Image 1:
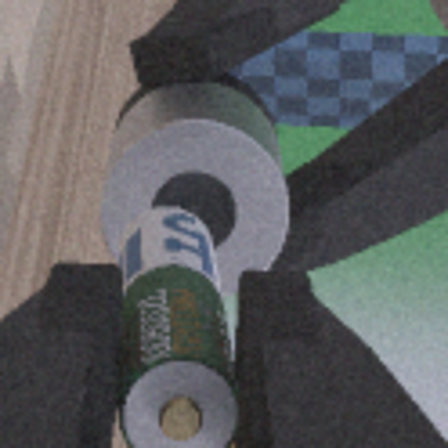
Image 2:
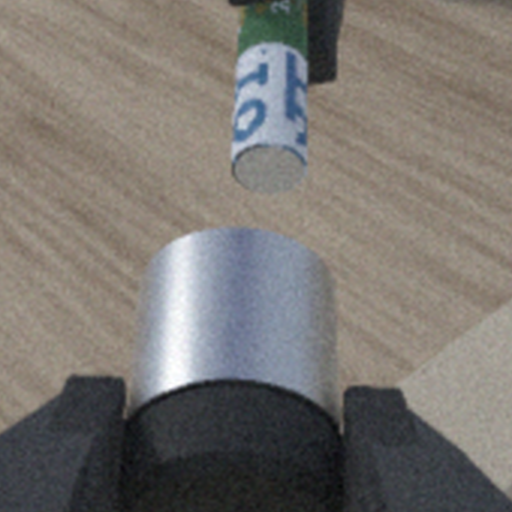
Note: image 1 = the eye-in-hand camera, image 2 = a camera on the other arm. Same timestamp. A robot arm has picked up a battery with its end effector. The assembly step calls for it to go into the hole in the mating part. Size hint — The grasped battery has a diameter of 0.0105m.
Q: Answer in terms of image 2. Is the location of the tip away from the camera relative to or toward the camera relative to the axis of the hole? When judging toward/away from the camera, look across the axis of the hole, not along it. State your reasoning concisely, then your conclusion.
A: Image 2: tip at (269, 170), hole at (237, 292)
Image 1: tip at (165, 251), hole at (194, 212)
Let g be the gap along the axis, d the offset away from image 2's camera, and s the offset to the right in image 2
s ≈ 3.7 mm
In image 2 it looks 16.7 mm out along the axis: 0.76 g - 0.65 d + 0.01 s = 16.7
In image 1 it looks -3.1 mm across the axis (right is positive): -0.98 d - 0.22 s = -3.1
Solving: g = 23.9 mm, d = 2.3 mm
Answer: Away
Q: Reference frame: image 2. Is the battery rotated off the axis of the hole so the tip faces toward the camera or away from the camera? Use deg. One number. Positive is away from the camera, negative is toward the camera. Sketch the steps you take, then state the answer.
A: Tip at (269, 170)
30 mm back along its center line: (273, 26)
If it were straight, that would be at (271, 34)
The difference has a component of 8.6 px toward the camera
At about 5.19 px/mm, that's 8.6 / 5.19 = 1.7 mm
Its back end leans asin(1.7 / 30) = 3° that way, so its tip points away from the camera
Answer: 3
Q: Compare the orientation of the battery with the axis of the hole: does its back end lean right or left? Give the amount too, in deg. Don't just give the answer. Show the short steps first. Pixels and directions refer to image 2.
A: Tip at (269, 170)
30 mm back along its center line: (273, 26)
If it were straight, that would be at (271, 34)
The difference has a component of 1.8 px right
At about 6.54 px/mm, that's 1.8 / 6.54 = 0.3 mm
Its back end leans asin(0.3 / 30) = 1° that way, so its tip points left
Answer: Right, 1°
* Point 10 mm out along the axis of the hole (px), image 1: (193, 238)
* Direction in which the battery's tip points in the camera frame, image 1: [-0.06, -0.17, 0.98]
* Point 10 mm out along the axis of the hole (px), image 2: (239, 233)
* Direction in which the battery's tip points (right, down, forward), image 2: [-0.02, 0.75, -0.67]
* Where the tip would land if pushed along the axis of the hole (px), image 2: (267, 305)
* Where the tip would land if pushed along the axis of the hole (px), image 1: (170, 188)
